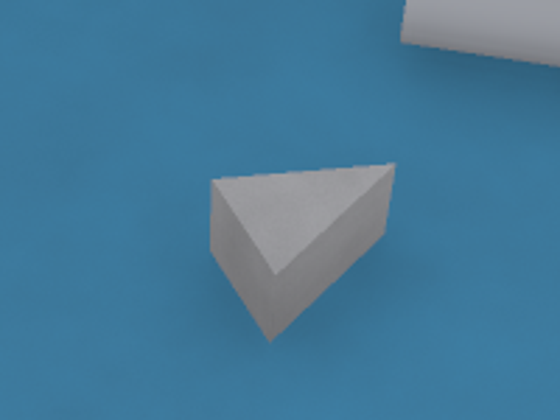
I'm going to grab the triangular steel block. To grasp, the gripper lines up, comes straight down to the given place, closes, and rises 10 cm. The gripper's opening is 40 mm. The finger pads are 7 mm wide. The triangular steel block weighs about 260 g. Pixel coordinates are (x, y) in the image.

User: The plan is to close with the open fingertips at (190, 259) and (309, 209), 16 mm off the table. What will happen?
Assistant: A finger hits the triangular steel block on the way in.
